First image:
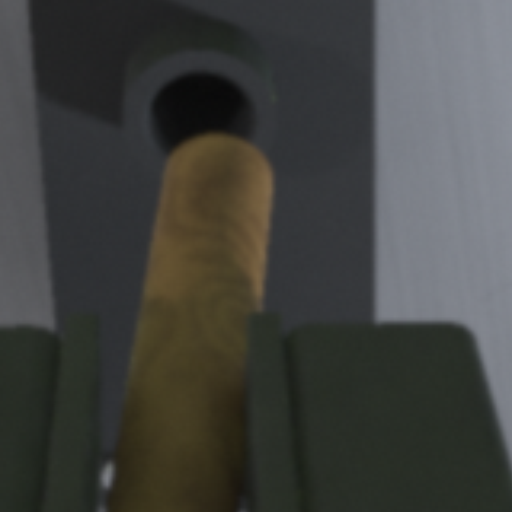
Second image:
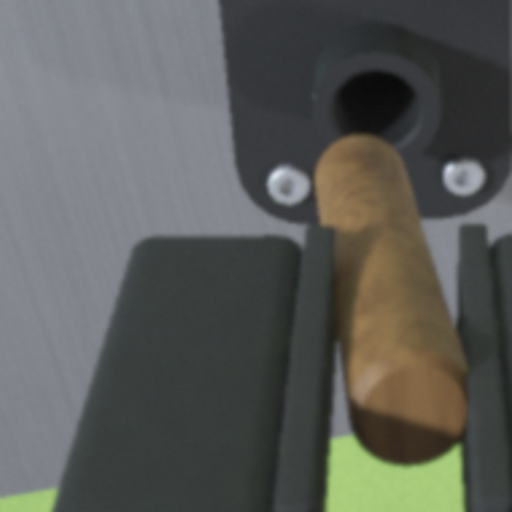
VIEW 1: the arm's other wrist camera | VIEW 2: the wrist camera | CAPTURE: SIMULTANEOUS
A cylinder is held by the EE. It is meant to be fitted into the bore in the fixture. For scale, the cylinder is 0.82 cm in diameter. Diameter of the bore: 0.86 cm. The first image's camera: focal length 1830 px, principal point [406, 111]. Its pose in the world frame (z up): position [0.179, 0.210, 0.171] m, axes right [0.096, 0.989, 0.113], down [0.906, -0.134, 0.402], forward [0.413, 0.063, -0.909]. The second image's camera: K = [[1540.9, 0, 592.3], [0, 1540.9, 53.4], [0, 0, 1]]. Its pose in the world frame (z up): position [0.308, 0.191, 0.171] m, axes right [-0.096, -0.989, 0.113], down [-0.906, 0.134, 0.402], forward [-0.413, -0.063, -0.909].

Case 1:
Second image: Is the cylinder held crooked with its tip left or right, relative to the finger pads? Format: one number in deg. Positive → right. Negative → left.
-5
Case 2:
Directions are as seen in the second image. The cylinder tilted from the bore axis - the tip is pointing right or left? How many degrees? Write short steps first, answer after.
Tip at [359, 175]
30 mm back along its center line: [388, 303]
If it were straight, that would be at [349, 365]
The difference has a component of 36.1 px right
At about 13.54 px/mm, that's 36.1 / 13.54 = 2.7 mm
Its back end leans asin(2.7 / 30) = 5° that way, so its tip points left
Final answer: Left, 5 degrees
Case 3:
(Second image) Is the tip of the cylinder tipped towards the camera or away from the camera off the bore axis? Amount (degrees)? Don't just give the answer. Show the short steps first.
Tip at [359, 175]
30 mm back along its center line: [388, 303]
If it were straight, that would be at [349, 365]
The difference has a component of 57.9 px towards the camera
At about 11.32 px/mm, that's 57.9 / 11.32 = 5.1 mm
Its back end leans asin(5.1 / 30) = 10° that way, so its tip points away from the camera
Final answer: Away, 10 degrees
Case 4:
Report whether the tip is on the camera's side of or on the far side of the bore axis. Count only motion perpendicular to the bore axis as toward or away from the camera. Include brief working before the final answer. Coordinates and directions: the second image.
The second image: tip at [359, 175], bore at [376, 111]
The first image: tip at [219, 173], bore at [200, 121]
Let g be the gap along the axis, d the offset away from the second image's camera, and s the offset to the right in the second image
s ≈ -1.3 mm
In the second image it looks 6.0 mm out along the axis: 0.44 g + 0.9 d + 0.01 s = 6.0
In the first image it looks 4.1 mm out along the axis: 0.41 g - 0.91 d - 0.07 s = 4.1
Solving: g = 11.8 mm, d = 0.9 mm
Final answer: Far side
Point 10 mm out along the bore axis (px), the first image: [201, 172]
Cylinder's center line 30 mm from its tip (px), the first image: [182, 445]
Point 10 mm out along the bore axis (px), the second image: [375, 158]
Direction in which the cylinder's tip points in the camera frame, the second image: [-0.21, -0.24, 0.95]
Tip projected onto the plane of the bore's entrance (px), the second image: [362, 118]
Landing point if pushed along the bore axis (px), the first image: [216, 112]
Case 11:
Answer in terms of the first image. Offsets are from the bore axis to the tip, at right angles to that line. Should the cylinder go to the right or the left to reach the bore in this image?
The left
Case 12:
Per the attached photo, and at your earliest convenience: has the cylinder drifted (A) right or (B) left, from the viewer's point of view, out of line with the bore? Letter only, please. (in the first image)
A
